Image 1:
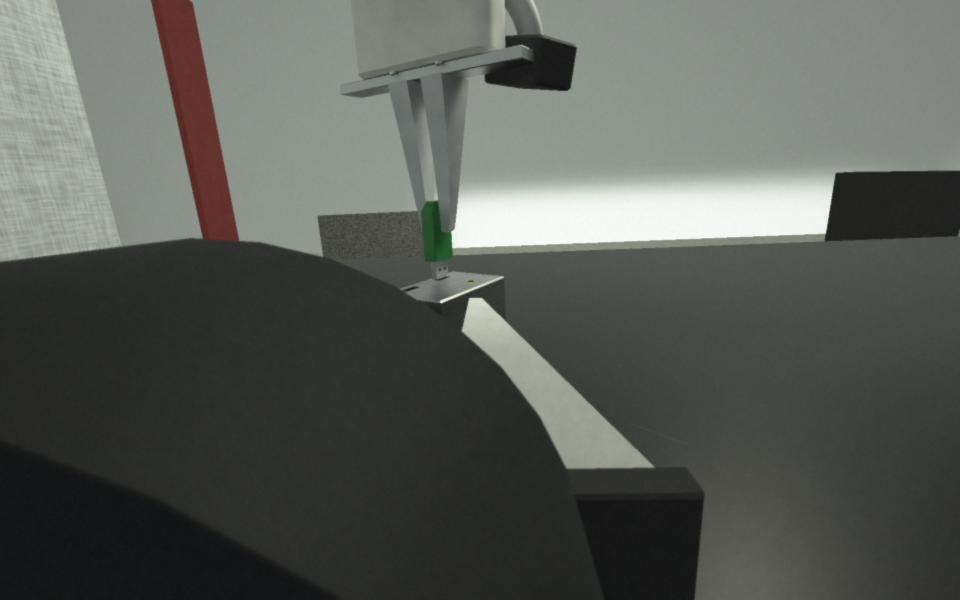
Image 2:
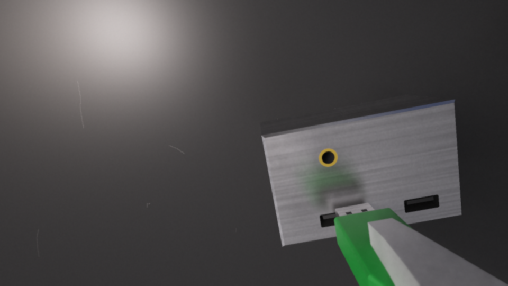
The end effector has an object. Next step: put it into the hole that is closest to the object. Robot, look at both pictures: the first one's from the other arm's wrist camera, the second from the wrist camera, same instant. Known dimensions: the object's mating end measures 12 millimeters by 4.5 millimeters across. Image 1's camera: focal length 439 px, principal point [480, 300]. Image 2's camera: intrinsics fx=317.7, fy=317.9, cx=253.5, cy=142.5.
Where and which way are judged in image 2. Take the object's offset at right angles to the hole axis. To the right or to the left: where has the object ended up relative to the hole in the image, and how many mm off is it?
To the right, 5 mm

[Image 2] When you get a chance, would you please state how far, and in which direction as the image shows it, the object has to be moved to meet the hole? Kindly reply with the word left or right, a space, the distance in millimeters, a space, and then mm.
left 5 mm

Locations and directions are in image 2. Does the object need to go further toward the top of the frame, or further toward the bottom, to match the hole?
Further toward the bottom
